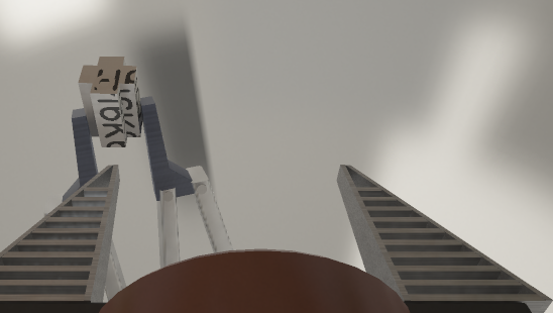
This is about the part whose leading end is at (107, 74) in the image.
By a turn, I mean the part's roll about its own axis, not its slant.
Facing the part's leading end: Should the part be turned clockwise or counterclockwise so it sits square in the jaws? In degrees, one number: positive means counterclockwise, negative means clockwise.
+15
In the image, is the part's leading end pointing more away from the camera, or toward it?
toward
